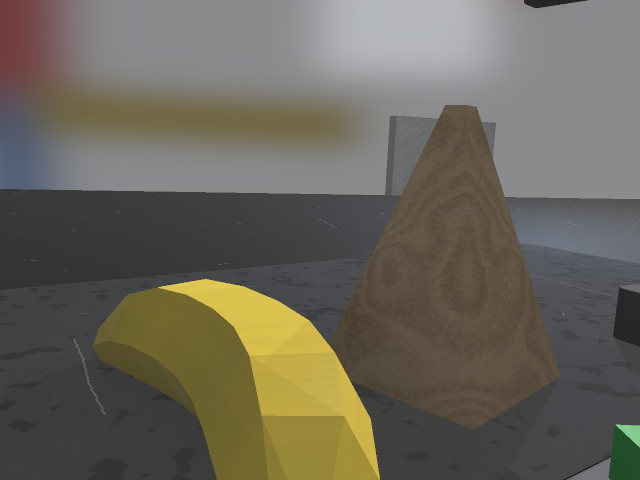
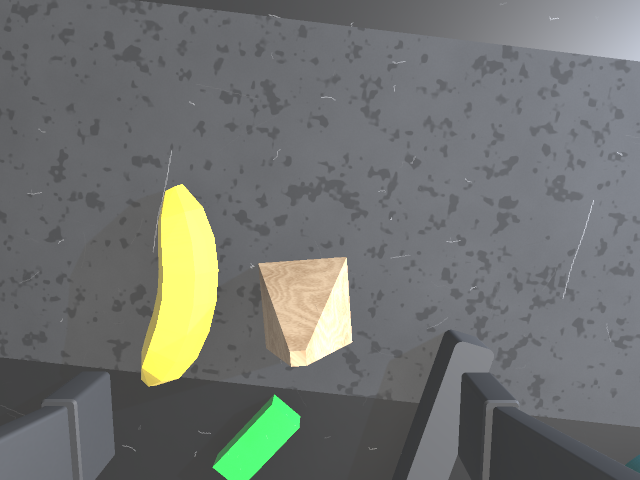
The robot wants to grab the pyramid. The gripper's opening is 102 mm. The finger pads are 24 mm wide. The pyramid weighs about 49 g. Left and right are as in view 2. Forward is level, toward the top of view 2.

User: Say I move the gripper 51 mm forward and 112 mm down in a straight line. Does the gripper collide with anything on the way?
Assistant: Yes
